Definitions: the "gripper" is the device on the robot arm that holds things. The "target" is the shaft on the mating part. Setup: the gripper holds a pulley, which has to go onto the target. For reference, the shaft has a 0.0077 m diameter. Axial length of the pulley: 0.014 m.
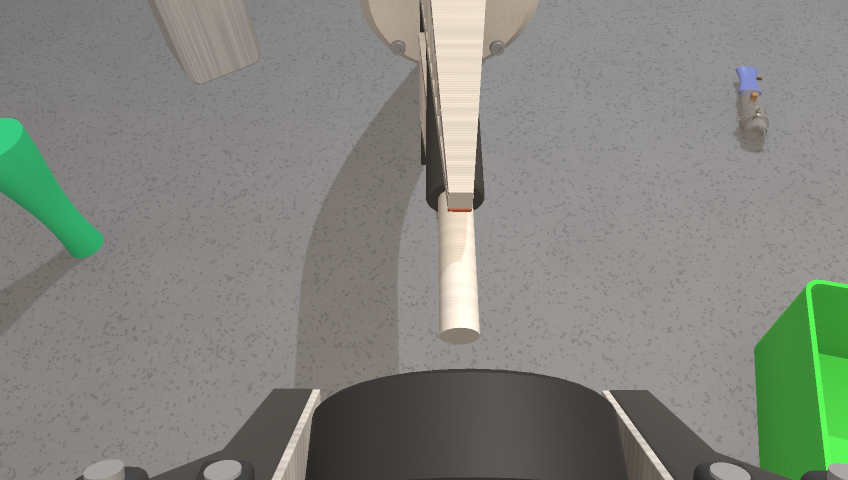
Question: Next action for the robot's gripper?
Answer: It's lined up and straight, so slide it straight on.
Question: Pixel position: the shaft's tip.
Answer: [459, 336]
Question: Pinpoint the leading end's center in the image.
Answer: [462, 421]
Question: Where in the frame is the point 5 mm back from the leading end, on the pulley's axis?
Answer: [463, 451]
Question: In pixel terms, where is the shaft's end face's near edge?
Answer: [459, 327]
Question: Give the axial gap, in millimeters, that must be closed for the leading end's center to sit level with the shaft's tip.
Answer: 15.9 mm
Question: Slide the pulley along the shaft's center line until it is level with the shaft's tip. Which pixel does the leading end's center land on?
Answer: [459, 336]
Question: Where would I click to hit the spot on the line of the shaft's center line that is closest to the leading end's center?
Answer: [462, 421]
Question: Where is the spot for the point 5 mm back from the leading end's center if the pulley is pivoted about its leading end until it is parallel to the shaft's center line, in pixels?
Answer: [463, 451]
